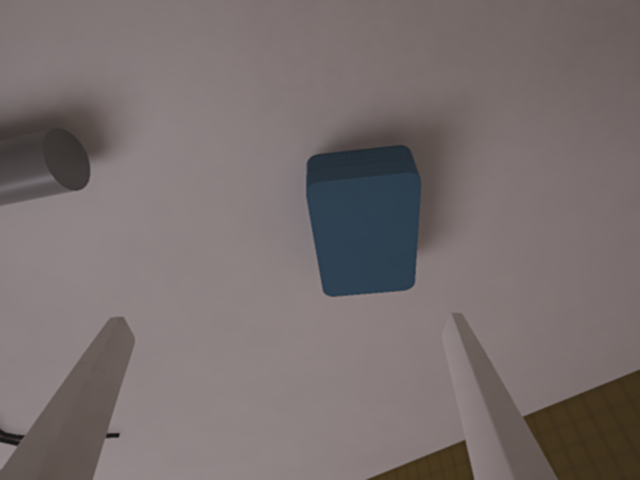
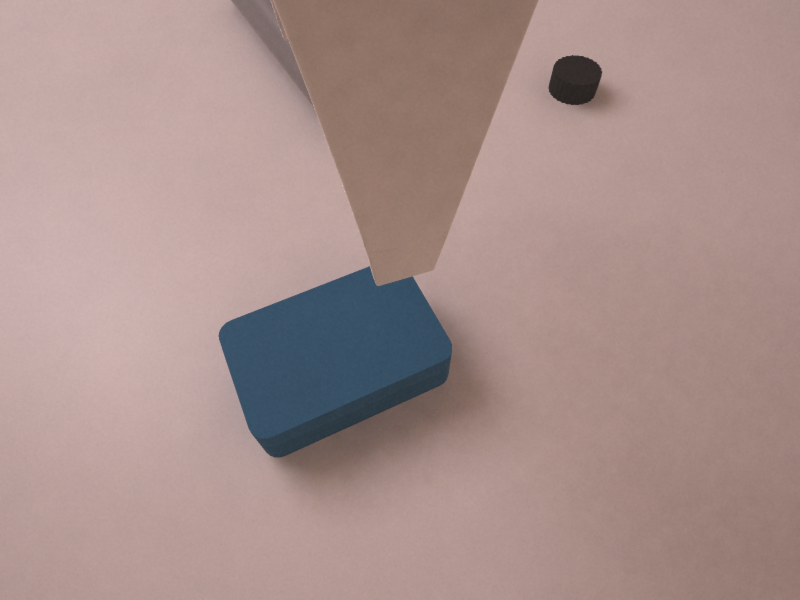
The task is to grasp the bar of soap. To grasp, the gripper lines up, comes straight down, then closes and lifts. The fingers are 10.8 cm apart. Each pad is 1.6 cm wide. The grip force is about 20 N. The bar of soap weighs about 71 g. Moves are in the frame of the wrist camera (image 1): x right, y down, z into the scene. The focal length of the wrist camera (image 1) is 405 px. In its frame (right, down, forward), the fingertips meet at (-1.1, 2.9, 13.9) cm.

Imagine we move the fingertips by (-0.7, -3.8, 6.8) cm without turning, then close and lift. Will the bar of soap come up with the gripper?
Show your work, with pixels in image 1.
Open fingertips: (179, 224) and (391, 222)
Their height above the table: 1.0 cm
Way in: a finger hits the bar of soap at (393, 247).
Answer: No

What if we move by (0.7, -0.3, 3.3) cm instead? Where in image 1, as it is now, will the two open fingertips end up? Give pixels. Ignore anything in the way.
(182, 304) and (438, 301)

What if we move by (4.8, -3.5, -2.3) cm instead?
(259, 220) and (637, 216)
